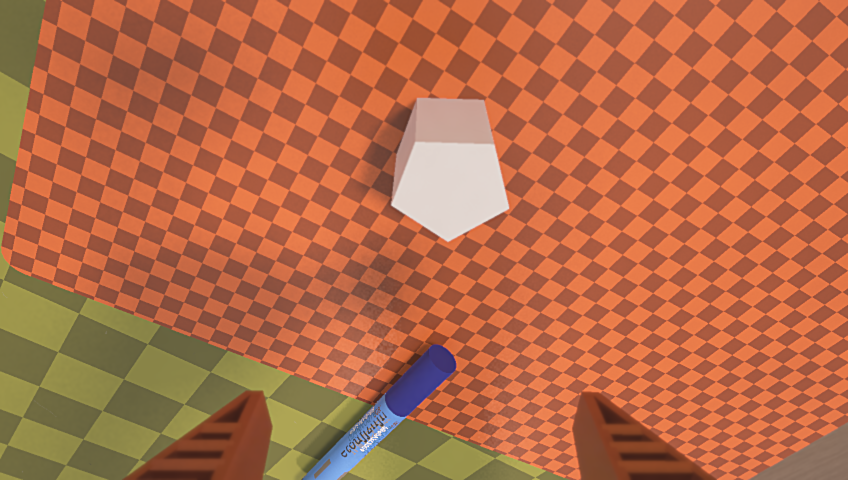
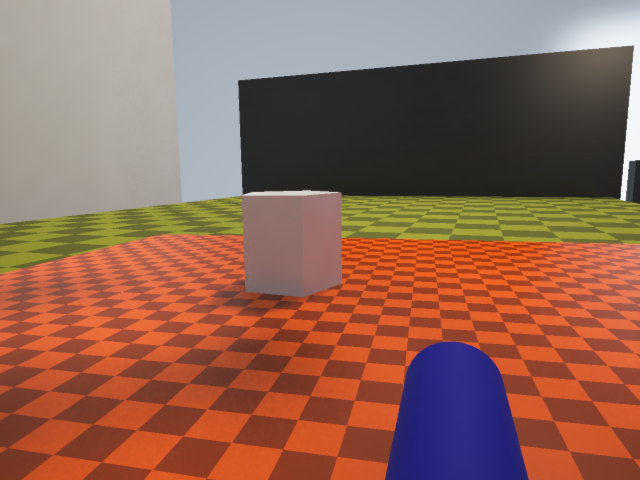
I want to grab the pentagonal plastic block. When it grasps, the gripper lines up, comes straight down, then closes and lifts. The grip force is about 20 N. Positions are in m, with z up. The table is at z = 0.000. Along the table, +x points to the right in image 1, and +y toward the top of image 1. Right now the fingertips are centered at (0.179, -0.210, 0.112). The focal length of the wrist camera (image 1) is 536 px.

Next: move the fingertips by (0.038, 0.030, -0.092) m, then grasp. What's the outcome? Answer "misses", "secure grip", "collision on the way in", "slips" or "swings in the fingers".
collision on the way in

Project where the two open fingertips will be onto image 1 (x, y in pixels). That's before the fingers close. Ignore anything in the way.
(439, 111) and (645, 111)

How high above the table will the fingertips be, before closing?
0.020 m

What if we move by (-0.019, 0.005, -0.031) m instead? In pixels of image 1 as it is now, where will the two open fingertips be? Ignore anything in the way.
(220, 294) and (479, 295)

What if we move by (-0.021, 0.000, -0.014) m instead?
(196, 357) and (475, 358)

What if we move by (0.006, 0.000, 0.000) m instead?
(295, 409) and (603, 410)

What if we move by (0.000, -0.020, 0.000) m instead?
(281, 463) and (561, 464)
